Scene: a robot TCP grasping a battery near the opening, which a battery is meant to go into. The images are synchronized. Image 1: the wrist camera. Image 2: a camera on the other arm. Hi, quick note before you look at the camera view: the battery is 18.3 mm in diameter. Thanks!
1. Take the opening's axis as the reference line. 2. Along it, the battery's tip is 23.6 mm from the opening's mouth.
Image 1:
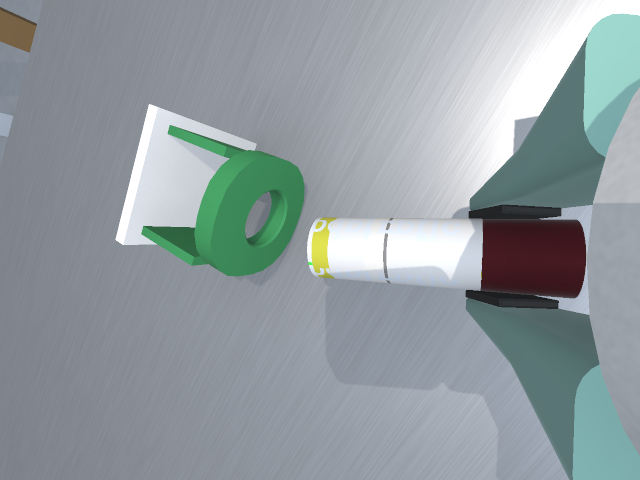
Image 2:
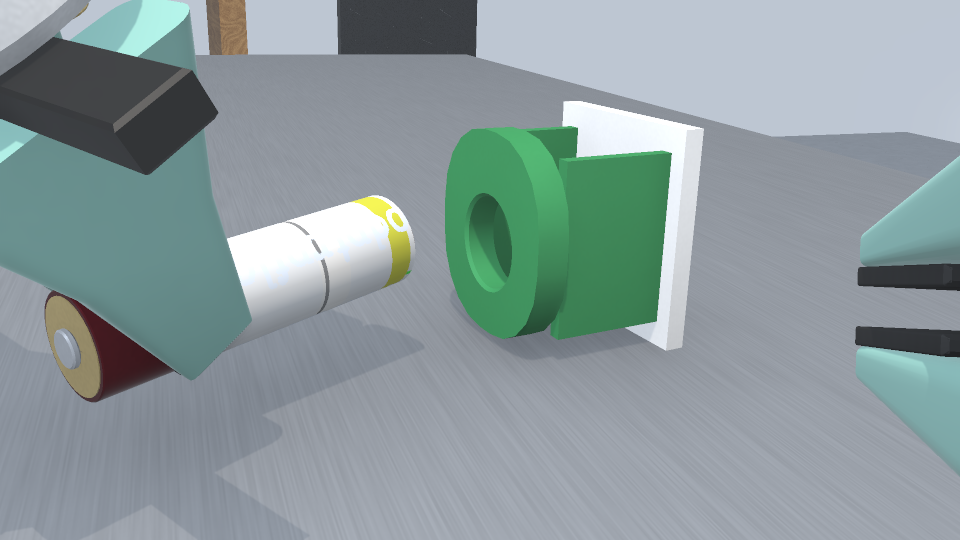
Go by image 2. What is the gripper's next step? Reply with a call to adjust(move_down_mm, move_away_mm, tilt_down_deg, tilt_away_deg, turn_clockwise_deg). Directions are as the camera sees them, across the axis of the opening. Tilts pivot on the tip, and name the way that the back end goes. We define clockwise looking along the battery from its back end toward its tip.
adjust(3.3, 1.0, -10, 19, 0)
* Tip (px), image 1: [319, 247]
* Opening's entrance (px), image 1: [267, 219]
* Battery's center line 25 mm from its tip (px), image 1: [401, 251]
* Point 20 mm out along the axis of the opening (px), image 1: [315, 242]
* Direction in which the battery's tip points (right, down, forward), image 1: [-0.92, -0.03, 0.40]
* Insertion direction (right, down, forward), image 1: [-0.82, -0.39, 0.42]
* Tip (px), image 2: [384, 239]
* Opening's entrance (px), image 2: [487, 242]
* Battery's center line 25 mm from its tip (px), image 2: [284, 273]
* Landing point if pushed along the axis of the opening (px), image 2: [487, 227]
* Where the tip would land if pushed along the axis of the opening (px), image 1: [261, 219]
